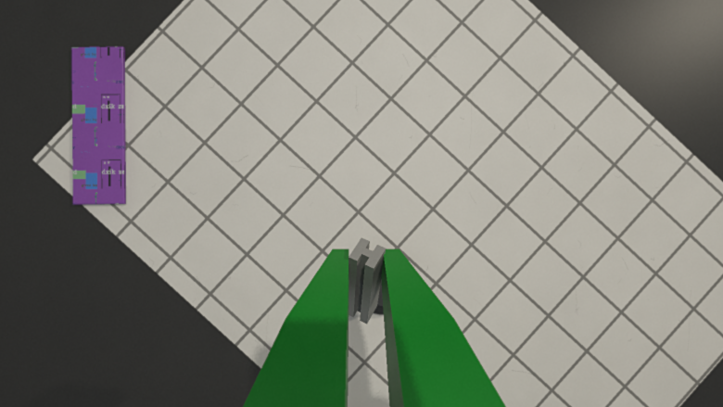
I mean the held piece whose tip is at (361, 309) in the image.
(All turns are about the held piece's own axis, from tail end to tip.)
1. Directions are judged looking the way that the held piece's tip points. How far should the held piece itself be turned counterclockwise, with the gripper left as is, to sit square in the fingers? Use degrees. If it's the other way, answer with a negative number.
28
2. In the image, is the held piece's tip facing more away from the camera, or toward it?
away
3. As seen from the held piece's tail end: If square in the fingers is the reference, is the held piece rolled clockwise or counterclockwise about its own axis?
clockwise
